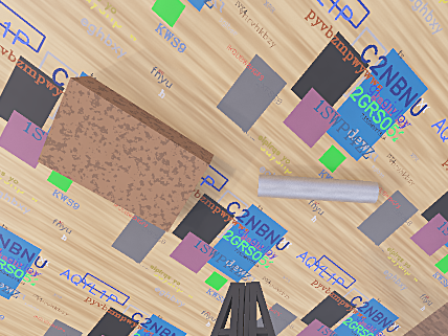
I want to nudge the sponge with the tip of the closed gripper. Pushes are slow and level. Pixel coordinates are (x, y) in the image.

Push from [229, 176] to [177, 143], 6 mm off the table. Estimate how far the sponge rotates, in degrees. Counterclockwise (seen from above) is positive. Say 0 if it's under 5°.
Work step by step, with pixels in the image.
In the image, it goes mostly left.
The center of mass is at [130, 158]. Projected to the push's height, it's at [134, 155].
The push's line passes above the center of mass.
Pushing left, above the center of mass, turns it counterclockwise.
Answer: 12
